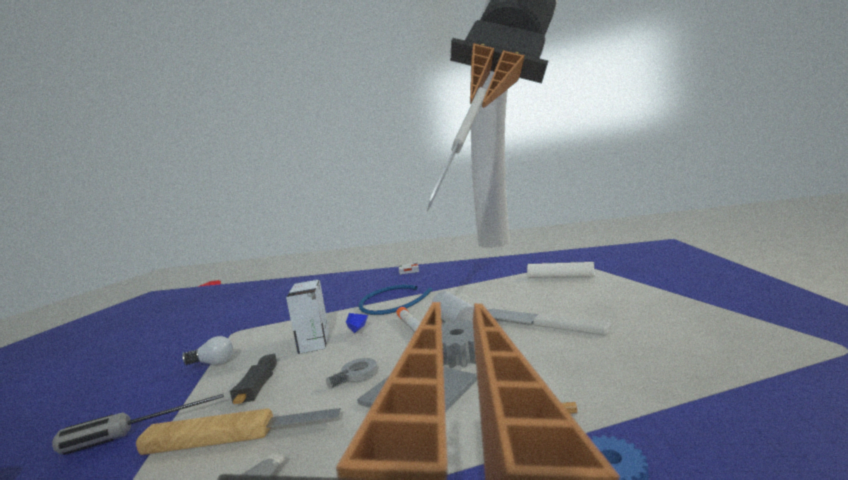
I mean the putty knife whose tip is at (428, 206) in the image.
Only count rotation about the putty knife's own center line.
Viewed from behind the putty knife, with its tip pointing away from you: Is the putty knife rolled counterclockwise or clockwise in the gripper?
Counterclockwise
